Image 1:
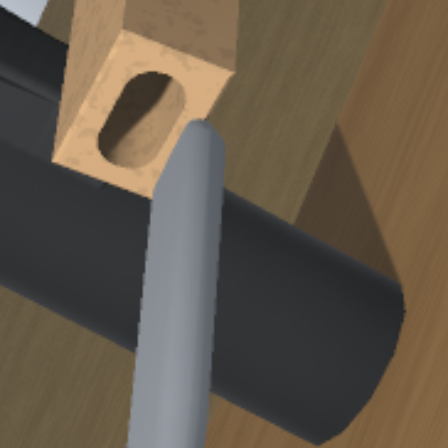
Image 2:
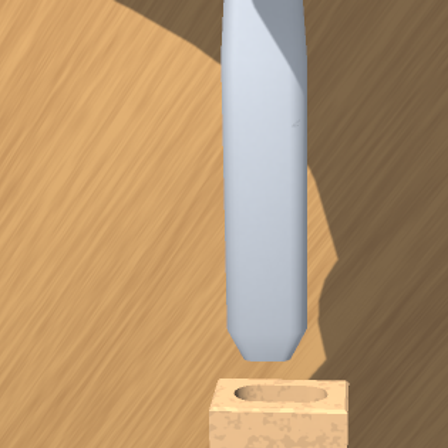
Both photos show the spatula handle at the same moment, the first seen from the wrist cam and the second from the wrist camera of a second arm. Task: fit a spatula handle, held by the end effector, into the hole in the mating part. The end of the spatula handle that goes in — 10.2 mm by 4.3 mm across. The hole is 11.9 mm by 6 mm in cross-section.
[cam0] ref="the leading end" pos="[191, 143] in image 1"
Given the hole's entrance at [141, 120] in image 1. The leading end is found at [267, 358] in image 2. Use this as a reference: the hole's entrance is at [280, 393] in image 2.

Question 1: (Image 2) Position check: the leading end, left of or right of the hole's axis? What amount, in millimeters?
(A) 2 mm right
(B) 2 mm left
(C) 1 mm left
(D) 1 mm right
B

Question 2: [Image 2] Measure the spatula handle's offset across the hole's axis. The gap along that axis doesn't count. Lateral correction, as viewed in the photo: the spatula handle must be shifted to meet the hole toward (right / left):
Right

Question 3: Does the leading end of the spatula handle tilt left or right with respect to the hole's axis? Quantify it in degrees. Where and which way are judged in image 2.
0°

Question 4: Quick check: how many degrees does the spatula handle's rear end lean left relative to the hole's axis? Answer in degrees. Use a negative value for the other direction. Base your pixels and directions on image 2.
0

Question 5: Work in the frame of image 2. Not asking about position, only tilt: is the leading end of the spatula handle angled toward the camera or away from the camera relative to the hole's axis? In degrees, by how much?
0°

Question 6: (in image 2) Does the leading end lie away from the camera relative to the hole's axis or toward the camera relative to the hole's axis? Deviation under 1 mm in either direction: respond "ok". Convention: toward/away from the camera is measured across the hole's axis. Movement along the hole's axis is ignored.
Away

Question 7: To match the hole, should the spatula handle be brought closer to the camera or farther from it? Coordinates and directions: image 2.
Closer
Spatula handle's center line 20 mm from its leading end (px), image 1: [179, 289]
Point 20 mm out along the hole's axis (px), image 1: [126, 264]
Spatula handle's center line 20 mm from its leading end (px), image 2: [265, 205]
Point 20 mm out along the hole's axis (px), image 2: [281, 239]
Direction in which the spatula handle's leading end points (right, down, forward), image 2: [0.01, 0.94, 0.35]
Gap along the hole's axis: 3 mm
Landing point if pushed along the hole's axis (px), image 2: [267, 381]
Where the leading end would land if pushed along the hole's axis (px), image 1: [193, 122]

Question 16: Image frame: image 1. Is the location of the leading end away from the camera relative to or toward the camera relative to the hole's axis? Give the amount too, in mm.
0 mm

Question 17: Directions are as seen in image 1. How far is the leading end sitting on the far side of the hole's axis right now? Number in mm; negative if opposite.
0
